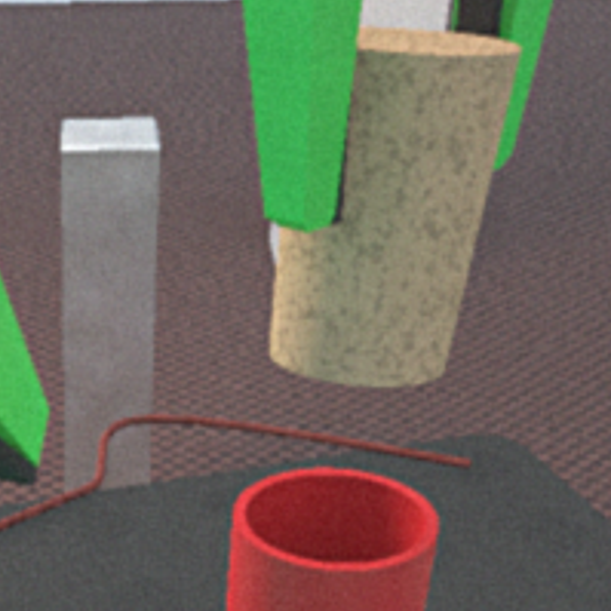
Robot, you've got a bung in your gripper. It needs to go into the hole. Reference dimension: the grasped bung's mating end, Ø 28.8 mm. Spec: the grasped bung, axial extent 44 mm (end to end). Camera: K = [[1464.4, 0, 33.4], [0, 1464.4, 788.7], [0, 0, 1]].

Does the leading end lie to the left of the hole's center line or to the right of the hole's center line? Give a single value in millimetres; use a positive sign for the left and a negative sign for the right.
-0.2

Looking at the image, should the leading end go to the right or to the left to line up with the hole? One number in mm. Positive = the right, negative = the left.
-0.2

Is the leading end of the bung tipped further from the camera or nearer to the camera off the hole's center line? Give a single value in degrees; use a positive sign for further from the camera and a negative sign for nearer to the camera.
-7

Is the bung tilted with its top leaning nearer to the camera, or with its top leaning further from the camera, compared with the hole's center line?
further

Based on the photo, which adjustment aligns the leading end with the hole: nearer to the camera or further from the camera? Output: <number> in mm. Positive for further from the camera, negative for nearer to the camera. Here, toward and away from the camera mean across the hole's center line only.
-3.8

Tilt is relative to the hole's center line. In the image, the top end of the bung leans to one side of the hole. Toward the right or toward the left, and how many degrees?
Toward the right, 2°

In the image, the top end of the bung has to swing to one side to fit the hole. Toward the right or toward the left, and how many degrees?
Toward the left, 2°
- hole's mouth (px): (335, 516)
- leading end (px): (356, 358)
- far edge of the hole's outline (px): (340, 474)
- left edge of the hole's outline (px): (245, 509)
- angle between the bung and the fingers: 6 deg
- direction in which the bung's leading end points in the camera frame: [-0.04, 0.83, 0.55]
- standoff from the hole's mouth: 25.7 mm
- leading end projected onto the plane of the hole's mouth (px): (337, 505)
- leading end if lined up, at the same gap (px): (353, 369)
